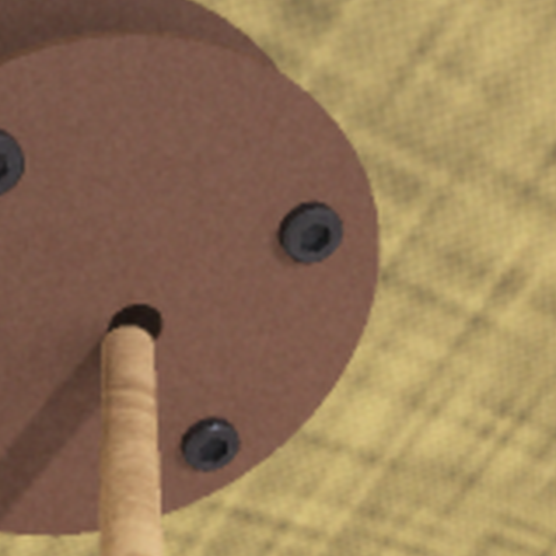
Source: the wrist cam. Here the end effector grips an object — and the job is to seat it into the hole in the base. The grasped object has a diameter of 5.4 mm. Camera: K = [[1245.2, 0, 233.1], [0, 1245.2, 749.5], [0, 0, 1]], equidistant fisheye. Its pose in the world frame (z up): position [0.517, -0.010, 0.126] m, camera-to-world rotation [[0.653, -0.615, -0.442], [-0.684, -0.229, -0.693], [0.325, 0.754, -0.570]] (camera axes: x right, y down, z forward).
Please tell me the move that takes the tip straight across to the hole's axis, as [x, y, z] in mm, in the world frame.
[1.7, 0.2, 0.0]

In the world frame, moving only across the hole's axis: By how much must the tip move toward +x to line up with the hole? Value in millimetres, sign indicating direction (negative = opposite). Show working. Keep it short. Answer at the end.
Move to the right ≈ 1.5 mm, along [0.89, -0.46, 0.00]
Move further from the camera ≈ -1.0 mm, along [-0.46, -0.89, 0.00]
x: 1.5 × 0.89 + -1.0 × -0.46 = 1.8 mm
Final answer: 1.8

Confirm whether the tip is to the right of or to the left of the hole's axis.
Left

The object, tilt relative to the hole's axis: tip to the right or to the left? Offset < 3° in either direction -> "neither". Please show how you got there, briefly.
Tip at [127, 344]
30 mm back along its center line: [131, 538]
If it were straight, that would be at [219, 527]
The difference has a component of 83.6 px to the left
At about 11.59 px/mm, that's 83.6 / 11.59 = 7.2 mm
Its tail end leans asin(7.2 / 30) = 14° that way, so its tip points to the right
Final answer: Right

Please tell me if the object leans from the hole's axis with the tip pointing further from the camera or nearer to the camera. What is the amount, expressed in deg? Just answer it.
5° further

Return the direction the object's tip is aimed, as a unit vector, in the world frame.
[0.17, -0.19, -0.97]

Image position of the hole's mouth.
[135, 328]

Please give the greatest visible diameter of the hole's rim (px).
57

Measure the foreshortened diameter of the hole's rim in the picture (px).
46

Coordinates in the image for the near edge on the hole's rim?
[124, 307]

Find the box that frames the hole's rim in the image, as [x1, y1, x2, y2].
[107, 303, 162, 351]

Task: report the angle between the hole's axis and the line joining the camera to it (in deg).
36

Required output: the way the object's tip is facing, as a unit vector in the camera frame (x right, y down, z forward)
[-0.07, -0.79, 0.61]

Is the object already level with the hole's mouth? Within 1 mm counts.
Yes

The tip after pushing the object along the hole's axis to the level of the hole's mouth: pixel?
[125, 341]

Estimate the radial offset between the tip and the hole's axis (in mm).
1.8
